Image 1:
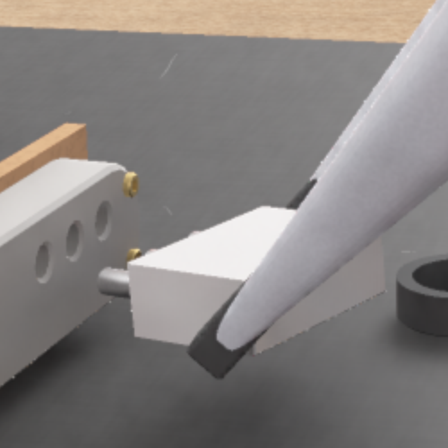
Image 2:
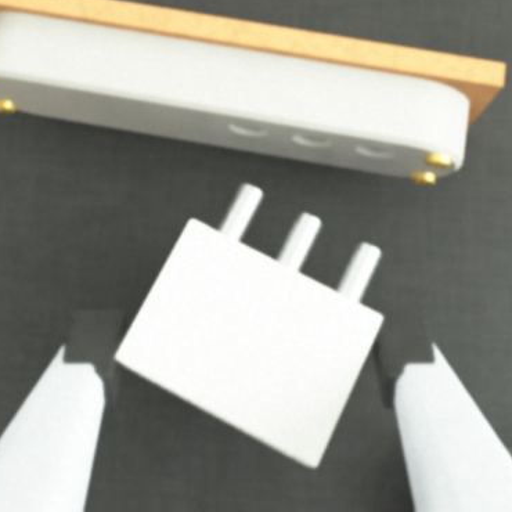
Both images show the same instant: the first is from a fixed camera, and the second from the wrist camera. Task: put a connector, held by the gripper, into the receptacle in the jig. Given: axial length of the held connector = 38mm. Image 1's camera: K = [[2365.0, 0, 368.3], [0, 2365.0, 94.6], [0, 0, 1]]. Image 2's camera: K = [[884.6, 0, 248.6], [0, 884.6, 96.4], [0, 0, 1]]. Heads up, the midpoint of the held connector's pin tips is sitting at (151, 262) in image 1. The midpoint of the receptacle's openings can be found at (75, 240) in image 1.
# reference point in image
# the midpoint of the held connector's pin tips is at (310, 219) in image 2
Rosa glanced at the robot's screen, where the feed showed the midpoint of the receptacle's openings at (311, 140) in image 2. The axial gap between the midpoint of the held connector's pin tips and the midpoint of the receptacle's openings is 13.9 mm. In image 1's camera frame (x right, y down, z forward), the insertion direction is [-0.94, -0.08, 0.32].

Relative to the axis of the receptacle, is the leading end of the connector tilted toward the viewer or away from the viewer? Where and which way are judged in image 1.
away

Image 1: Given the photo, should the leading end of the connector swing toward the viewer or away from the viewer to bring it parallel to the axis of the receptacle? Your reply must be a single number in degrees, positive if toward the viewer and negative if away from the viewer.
17

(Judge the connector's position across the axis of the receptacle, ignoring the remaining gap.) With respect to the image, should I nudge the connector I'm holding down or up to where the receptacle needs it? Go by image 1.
up

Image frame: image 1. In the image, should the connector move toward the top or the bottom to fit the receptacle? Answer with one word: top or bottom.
top

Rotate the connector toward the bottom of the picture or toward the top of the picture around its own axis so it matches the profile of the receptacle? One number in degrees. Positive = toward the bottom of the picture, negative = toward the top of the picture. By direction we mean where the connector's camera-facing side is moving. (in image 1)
1

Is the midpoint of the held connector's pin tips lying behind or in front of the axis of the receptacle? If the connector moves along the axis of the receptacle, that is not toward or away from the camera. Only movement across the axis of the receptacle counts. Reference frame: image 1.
behind
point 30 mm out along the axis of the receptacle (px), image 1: (230, 257)
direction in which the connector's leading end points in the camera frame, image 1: [-0.80, -0.07, 0.59]
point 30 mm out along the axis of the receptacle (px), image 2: (285, 303)
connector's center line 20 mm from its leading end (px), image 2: (261, 317)
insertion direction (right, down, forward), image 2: [0.18, -0.94, 0.30]
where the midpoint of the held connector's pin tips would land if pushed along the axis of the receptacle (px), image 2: (321, 147)
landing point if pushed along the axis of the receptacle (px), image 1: (81, 254)

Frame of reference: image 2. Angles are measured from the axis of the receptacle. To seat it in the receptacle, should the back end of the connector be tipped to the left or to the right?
right

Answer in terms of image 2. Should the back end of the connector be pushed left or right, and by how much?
Right, 17°
